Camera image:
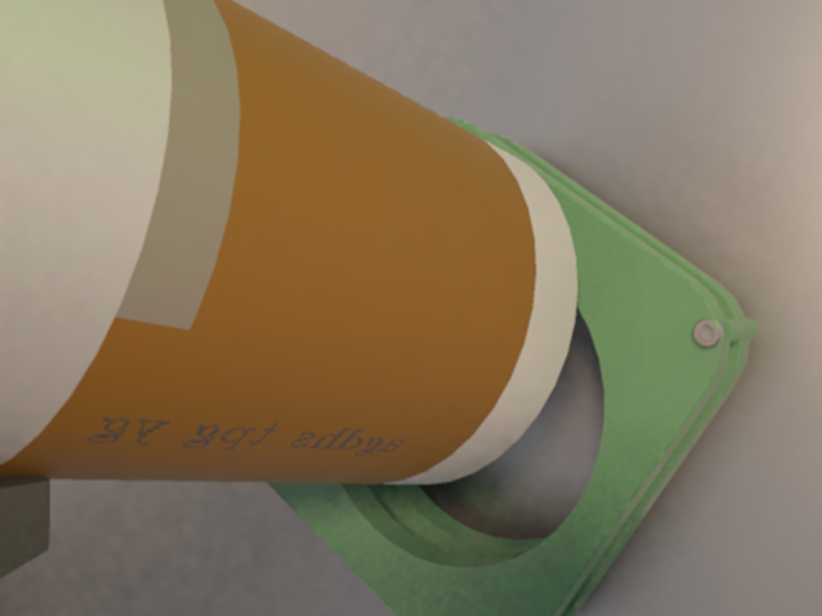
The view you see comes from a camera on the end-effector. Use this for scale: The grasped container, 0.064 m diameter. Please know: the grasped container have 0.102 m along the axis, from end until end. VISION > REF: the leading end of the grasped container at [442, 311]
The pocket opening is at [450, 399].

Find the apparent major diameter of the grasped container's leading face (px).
318
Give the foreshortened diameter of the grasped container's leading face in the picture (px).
231
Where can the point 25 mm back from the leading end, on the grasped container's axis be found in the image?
[336, 282]
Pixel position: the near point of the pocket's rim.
[603, 391]
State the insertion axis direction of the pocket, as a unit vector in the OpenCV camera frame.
[0.38, 0.00, 0.92]
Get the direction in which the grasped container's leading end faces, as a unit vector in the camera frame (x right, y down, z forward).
[0.52, 0.18, 0.84]
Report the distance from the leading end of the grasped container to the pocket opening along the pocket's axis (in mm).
9.0
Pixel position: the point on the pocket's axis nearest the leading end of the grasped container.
[424, 403]
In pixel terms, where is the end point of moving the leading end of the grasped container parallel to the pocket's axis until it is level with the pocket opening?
[469, 311]
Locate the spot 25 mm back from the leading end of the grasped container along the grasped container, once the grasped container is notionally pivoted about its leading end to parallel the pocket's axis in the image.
[352, 310]
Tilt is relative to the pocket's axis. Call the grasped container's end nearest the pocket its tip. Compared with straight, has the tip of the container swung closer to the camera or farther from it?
closer
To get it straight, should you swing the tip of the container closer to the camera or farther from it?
farther
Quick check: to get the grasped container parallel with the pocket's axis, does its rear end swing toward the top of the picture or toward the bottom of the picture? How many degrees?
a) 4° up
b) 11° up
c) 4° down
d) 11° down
d
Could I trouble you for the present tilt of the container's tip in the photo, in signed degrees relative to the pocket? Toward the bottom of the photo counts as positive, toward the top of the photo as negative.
+11°
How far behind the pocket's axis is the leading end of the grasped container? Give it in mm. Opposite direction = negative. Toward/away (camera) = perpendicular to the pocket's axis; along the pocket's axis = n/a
-5.7
